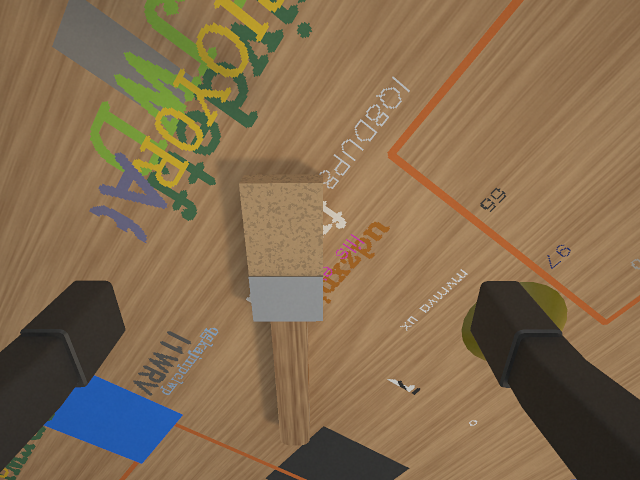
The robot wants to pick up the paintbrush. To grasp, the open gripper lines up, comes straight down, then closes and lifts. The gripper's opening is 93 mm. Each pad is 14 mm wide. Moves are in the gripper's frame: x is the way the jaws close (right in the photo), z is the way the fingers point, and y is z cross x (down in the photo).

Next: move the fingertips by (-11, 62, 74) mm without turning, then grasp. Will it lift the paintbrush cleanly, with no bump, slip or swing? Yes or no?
Yes

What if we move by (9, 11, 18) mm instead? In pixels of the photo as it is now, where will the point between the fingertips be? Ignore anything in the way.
(328, 300)

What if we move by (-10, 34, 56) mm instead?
(284, 290)
